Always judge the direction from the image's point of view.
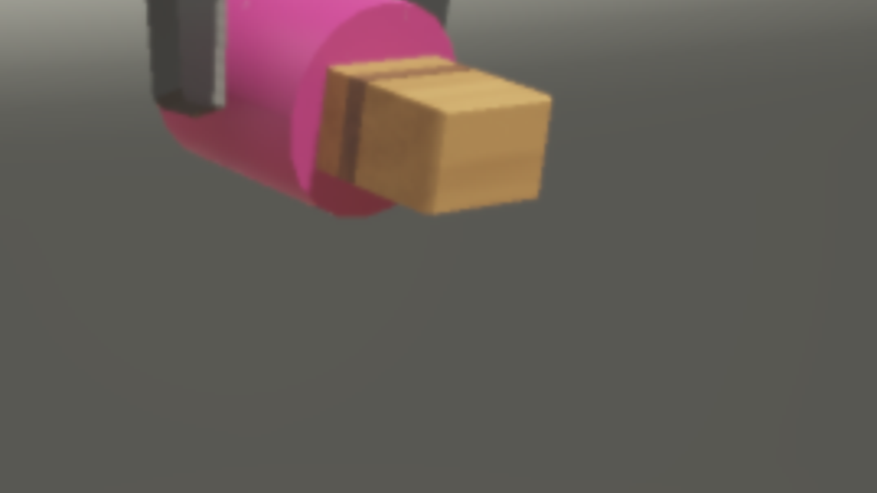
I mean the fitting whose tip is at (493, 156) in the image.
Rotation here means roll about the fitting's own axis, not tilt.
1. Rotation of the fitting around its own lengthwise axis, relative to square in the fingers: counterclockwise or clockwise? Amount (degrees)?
Counterclockwise, 16 deg
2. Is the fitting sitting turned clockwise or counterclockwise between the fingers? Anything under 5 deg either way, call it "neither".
Counterclockwise
